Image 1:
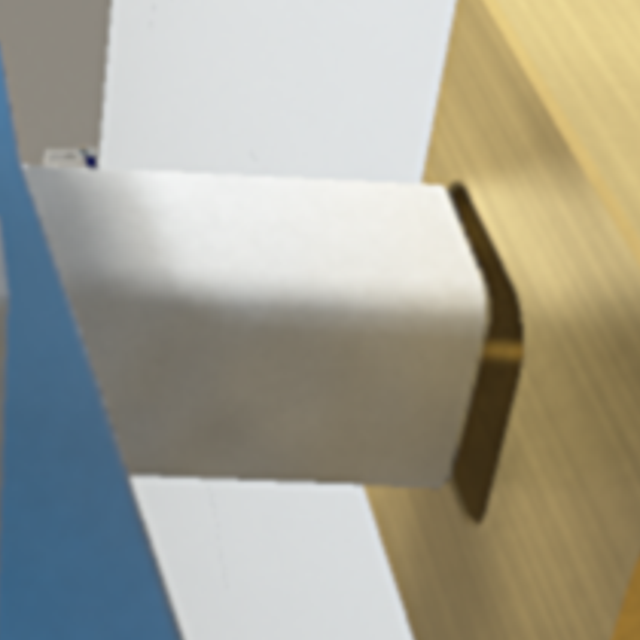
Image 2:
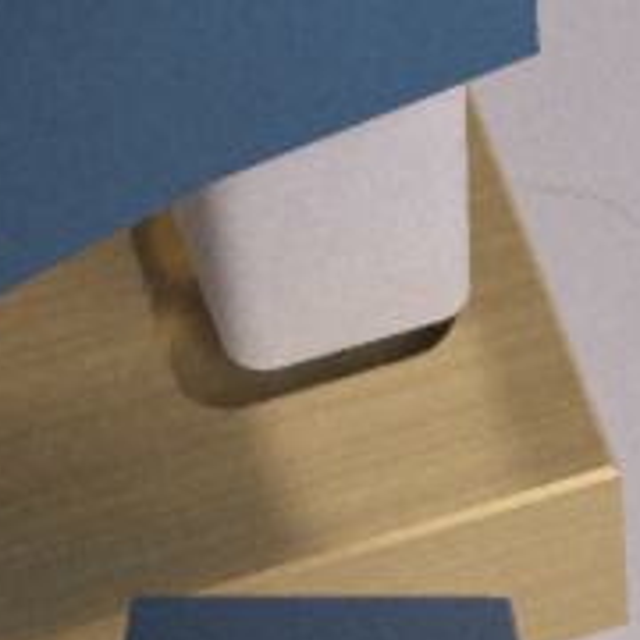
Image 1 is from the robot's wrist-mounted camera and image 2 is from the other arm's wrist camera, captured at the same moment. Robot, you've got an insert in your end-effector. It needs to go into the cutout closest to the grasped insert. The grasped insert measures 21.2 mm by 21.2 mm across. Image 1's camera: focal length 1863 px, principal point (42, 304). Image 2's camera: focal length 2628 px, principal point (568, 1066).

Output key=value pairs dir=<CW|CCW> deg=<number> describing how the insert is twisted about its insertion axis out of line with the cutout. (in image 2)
dir=CCW deg=2.1
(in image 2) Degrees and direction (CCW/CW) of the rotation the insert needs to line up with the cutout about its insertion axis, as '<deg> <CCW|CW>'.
2.1 CW
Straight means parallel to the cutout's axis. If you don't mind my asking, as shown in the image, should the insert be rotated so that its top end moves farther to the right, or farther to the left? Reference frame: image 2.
Its top end should move 3.5° farther to the left.
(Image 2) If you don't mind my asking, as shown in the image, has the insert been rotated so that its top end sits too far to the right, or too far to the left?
Its top end sits 3.5° too far to the right.
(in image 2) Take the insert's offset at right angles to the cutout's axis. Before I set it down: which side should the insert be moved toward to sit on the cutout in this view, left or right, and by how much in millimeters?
Left, 2.7 millimeters
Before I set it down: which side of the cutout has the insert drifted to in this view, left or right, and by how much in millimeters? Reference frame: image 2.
Right, 2.7 millimeters
